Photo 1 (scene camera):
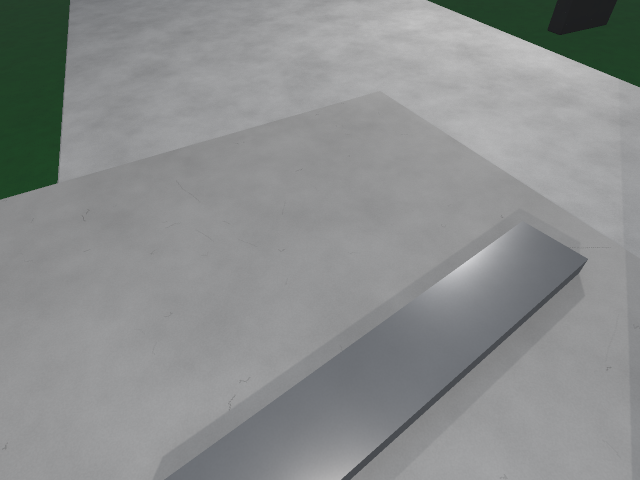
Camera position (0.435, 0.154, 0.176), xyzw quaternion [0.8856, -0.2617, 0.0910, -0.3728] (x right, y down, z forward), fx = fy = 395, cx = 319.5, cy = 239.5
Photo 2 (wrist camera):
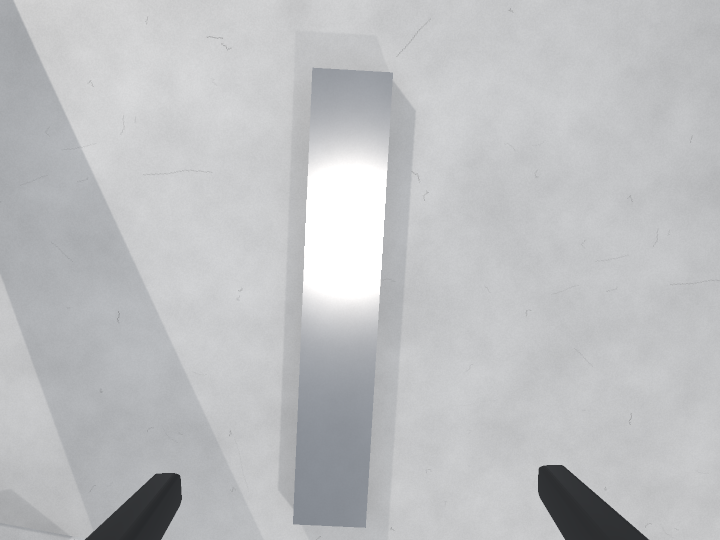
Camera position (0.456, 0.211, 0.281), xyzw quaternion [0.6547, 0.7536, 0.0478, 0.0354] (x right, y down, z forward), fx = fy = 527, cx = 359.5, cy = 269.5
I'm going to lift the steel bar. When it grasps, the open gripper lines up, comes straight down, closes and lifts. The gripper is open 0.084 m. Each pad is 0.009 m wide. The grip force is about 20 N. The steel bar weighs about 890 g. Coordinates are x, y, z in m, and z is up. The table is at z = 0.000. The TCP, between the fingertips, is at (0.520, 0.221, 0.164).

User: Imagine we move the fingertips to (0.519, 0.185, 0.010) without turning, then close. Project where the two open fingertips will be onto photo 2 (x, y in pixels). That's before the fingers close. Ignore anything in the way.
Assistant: (208, 322) and (369, 319)

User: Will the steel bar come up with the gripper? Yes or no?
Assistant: No
